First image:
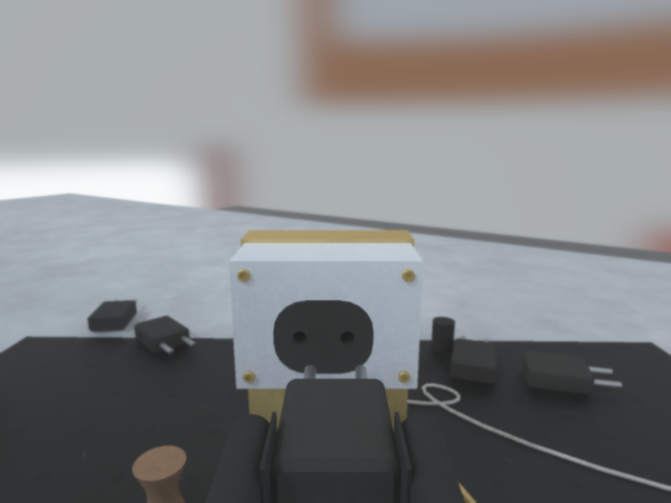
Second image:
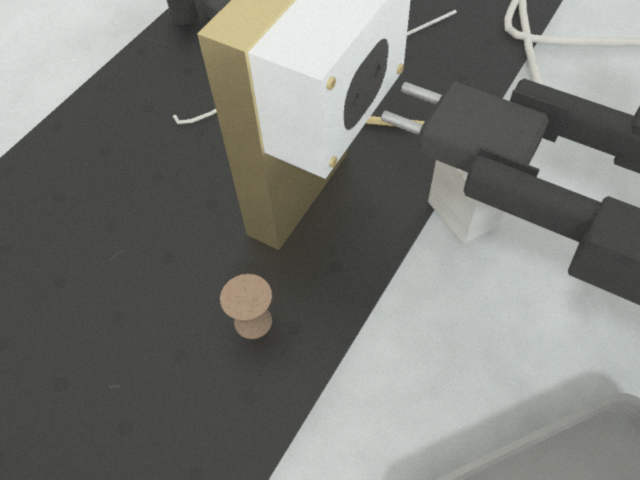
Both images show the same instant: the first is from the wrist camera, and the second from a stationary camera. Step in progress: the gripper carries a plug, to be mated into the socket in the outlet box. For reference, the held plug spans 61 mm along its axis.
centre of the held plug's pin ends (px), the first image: (335, 369)
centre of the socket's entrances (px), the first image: (323, 338)
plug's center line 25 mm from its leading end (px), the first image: (335, 407)
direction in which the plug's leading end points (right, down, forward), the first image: [0.00, -0.25, 0.97]
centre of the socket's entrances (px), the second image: (366, 85)
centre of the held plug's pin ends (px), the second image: (392, 100)
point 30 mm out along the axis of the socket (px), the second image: (433, 110)
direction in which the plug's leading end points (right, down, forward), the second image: [-0.87, -0.41, 0.29]
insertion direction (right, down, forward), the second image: [-0.87, -0.41, 0.29]
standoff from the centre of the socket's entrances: 10.1 mm
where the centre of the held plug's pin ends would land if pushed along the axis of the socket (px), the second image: (371, 92)
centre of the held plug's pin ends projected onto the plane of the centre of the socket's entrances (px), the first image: (335, 357)
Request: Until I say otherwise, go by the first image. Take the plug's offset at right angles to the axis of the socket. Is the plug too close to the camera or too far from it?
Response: Too far
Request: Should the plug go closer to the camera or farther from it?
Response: Closer
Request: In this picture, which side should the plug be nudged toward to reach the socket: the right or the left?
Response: It should be nudged toward the left.
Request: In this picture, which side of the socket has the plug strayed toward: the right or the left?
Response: It has strayed toward the right.
